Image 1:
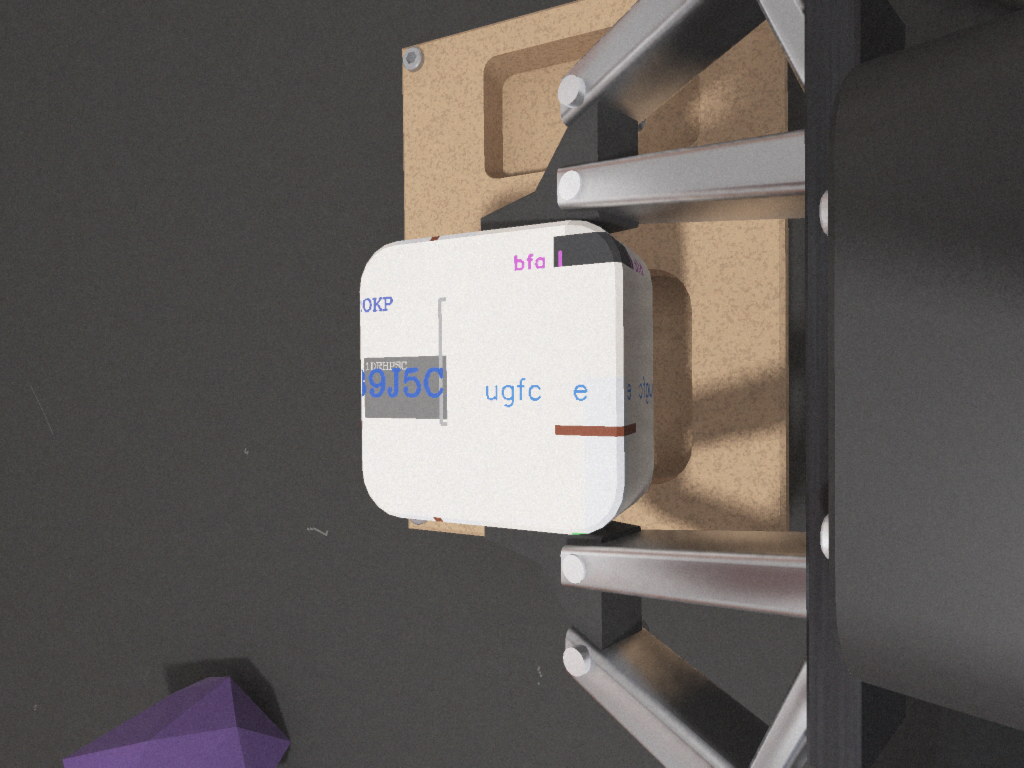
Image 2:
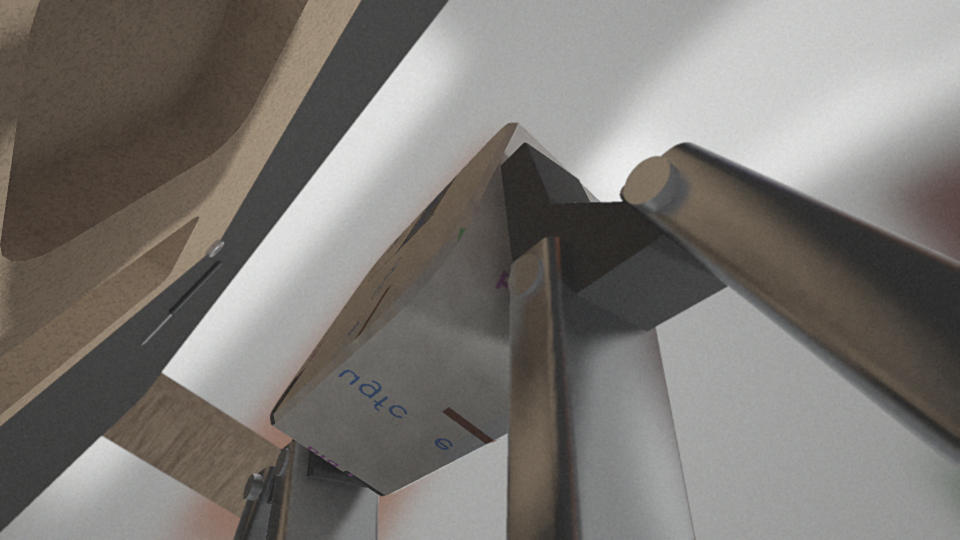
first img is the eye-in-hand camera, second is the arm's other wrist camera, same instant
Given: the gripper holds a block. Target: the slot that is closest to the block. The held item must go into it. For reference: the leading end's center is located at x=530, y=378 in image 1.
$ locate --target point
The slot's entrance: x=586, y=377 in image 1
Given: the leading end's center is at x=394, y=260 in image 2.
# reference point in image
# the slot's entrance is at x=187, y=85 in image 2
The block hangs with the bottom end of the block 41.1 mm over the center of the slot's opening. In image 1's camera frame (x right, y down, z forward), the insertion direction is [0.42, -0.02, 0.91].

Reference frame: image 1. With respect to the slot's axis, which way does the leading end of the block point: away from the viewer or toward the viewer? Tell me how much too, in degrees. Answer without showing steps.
0°
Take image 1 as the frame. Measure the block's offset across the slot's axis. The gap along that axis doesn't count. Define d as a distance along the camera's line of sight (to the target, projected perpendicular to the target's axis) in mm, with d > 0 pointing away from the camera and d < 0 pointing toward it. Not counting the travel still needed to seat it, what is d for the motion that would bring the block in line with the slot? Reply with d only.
2
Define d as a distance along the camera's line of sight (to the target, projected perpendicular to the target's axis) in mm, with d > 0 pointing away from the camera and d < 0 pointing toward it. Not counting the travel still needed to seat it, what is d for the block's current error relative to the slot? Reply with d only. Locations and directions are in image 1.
-2
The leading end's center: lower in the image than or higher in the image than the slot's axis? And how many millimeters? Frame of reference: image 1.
0 mm
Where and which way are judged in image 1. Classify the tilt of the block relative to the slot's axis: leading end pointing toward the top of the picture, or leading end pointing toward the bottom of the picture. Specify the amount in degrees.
0°
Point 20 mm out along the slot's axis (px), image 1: x=559, y=377
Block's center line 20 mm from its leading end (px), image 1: x=485, y=379
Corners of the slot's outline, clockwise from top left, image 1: x=492, y=281, x=691, y=265, x=692, y=487, x=494, y=475
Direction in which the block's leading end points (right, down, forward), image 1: [0.42, -0.02, 0.91]
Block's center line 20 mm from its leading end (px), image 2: x=482, y=331
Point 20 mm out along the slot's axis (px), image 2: x=296, y=173
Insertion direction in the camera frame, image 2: [-0.74, -0.63, -0.24]
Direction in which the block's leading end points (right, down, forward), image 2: [-0.74, -0.63, -0.24]
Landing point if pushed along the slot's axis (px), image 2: x=180, y=88
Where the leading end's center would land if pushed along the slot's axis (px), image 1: x=591, y=378
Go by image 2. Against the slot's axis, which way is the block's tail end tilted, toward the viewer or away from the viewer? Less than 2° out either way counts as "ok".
ok
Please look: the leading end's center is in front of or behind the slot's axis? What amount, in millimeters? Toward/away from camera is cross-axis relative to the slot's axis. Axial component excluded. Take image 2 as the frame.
In front, 1 mm
